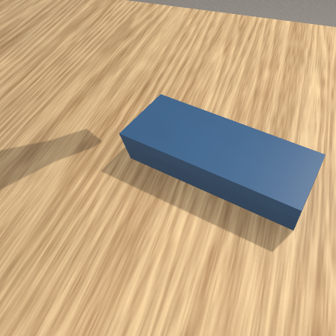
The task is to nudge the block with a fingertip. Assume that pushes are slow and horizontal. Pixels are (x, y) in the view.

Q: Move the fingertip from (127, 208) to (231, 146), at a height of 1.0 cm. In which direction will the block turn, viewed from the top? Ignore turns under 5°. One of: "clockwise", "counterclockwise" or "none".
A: clockwise
